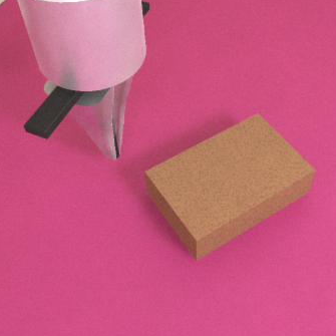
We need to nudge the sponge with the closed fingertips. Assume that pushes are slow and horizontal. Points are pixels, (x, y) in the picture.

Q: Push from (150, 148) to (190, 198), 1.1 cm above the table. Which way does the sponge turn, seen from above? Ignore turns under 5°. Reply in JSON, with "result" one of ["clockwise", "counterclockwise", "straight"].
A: {"result": "counterclockwise"}
